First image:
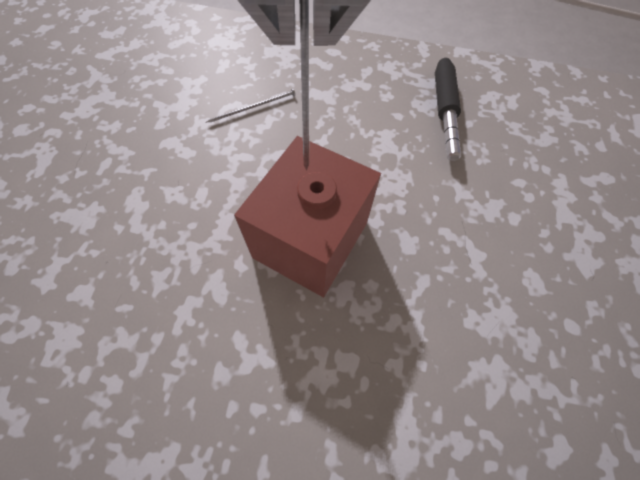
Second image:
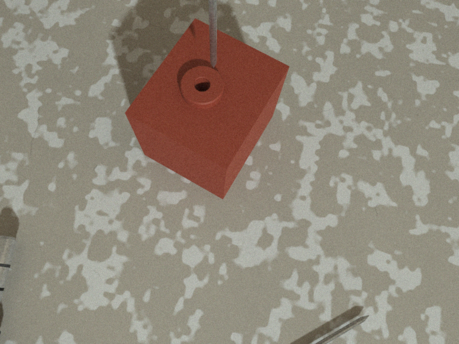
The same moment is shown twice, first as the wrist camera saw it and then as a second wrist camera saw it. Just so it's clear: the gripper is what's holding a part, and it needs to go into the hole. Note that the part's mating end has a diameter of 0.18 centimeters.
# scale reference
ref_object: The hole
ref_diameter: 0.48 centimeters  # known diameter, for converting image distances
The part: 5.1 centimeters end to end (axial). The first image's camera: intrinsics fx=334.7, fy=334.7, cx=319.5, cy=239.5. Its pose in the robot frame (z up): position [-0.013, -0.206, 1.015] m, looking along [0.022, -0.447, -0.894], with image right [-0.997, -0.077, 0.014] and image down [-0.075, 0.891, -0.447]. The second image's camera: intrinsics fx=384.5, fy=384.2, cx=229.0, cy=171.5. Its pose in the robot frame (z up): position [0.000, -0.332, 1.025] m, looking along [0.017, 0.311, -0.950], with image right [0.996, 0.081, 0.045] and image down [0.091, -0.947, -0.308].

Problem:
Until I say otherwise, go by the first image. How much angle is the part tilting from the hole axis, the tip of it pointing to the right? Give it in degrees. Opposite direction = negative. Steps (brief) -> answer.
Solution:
Tip at (306, 170)
30 mm back along its center line: (305, 84)
If it were straight, that would be at (303, 87)
The difference has a component of 1.7 px to the right
At about 4.33 px/mm, that's 1.7 / 4.33 = 0.4 mm
Its rear end leans asin(0.4 / 30) = 1° that way, so its tip points to the left
Answer: -1

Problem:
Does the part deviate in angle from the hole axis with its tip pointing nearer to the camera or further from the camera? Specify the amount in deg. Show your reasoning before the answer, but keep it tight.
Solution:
Tip at (306, 170)
30 mm back along its center line: (305, 84)
If it were straight, that would be at (303, 87)
The difference has a component of 3.5 px further from the camera
At about 2.98 px/mm, that's 3.5 / 2.98 = 1.2 mm
Its rear end leans asin(1.2 / 30) = 2° that way, so its tip points nearer to the camera
Answer: Nearer, 2°
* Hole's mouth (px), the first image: (317, 187)
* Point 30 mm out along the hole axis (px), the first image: (317, 118)
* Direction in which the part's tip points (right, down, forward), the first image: [-0.03, 0.48, 0.88]
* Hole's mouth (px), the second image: (202, 84)
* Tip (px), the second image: (213, 67)
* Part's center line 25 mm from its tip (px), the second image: (212, 5)
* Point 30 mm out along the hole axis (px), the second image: (199, 14)
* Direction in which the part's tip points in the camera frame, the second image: [-0.03, 0.27, 0.96]
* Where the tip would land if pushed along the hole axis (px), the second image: (213, 84)
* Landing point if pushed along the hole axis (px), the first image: (307, 187)
